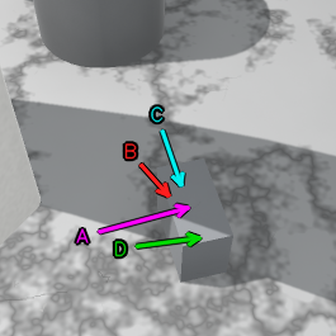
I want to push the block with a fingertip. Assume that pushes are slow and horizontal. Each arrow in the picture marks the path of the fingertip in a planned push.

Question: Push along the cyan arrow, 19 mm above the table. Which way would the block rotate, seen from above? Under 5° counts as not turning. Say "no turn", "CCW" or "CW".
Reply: no turn
